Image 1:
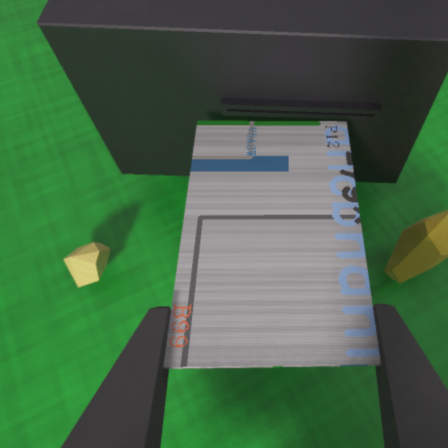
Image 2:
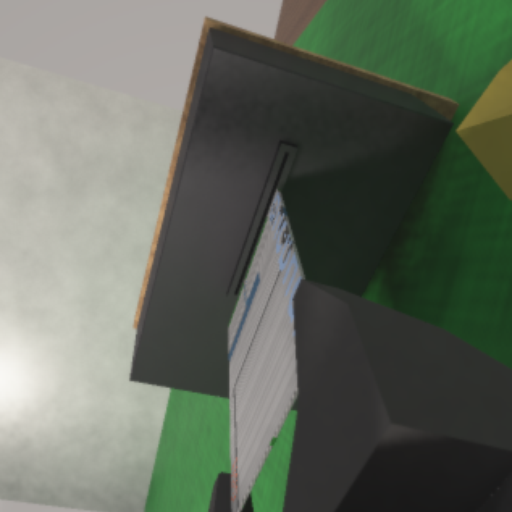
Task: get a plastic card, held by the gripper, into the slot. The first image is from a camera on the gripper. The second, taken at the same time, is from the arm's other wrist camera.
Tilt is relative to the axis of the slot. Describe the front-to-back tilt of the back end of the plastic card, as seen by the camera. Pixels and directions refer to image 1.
Leaning toward the camera
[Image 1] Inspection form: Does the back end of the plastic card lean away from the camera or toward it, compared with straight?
The back end leans 3° toward the camera.
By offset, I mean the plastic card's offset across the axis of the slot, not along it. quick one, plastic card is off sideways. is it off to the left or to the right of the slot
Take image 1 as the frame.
to the left
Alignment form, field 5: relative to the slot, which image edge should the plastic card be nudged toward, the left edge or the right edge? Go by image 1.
Right edge
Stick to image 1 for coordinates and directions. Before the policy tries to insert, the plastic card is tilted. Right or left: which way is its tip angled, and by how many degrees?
Left, 2 degrees
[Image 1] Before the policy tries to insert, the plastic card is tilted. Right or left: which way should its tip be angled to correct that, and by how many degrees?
Right, 2 degrees
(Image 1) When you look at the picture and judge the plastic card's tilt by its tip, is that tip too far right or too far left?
The tip is too far left.
